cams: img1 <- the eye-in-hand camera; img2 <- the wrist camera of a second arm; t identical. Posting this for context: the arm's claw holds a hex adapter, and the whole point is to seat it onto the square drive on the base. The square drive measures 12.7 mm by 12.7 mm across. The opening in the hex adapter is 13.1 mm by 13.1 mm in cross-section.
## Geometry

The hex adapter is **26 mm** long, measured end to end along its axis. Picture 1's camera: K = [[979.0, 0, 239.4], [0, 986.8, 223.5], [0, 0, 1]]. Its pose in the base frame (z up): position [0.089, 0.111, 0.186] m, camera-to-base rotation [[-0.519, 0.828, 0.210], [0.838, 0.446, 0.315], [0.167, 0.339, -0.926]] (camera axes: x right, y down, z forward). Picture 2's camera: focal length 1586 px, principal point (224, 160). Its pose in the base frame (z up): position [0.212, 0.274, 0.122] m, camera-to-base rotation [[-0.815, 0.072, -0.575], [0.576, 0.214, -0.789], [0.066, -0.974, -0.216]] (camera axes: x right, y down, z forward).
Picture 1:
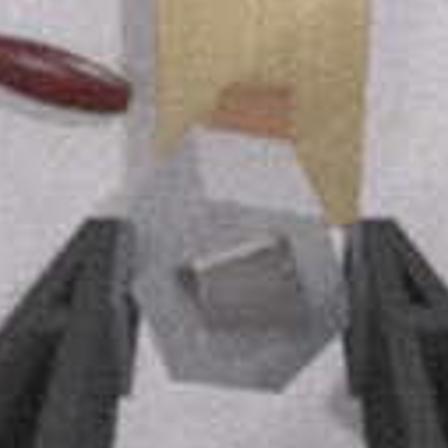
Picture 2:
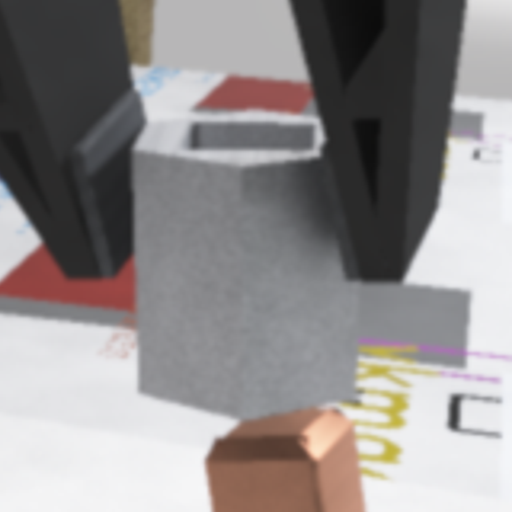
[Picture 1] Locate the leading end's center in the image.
(224, 213)
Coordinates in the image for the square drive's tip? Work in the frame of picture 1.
(242, 199)
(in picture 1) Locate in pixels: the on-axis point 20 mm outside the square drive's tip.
(231, 253)
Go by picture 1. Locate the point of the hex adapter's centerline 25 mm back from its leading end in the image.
(245, 298)
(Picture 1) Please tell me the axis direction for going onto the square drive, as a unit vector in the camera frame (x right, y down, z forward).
[0.07, -0.34, 0.94]
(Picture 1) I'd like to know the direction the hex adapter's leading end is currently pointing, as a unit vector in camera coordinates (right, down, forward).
[-0.11, -0.38, 0.92]
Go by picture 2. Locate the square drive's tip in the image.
(276, 422)
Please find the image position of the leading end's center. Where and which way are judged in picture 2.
(250, 375)
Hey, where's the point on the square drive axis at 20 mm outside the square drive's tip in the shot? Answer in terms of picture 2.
(248, 235)
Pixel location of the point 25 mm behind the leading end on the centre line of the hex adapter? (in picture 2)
(249, 141)
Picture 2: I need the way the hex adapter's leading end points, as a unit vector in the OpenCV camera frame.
[0.01, 0.97, 0.23]
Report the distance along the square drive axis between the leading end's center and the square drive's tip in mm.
5.2 mm
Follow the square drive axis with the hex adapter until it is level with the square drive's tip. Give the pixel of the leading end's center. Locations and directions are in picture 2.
(257, 423)
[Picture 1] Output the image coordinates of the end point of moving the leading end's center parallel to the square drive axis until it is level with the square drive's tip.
(227, 200)
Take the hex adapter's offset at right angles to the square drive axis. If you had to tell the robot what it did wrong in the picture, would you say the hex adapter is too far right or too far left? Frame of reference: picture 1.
I'd say it's too far left.
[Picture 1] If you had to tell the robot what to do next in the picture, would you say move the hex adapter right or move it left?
I'd say move it right.
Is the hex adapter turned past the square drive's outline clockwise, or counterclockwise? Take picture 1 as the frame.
counterclockwise
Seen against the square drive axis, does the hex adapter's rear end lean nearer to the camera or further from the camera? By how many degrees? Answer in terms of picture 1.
Further, 1 deg
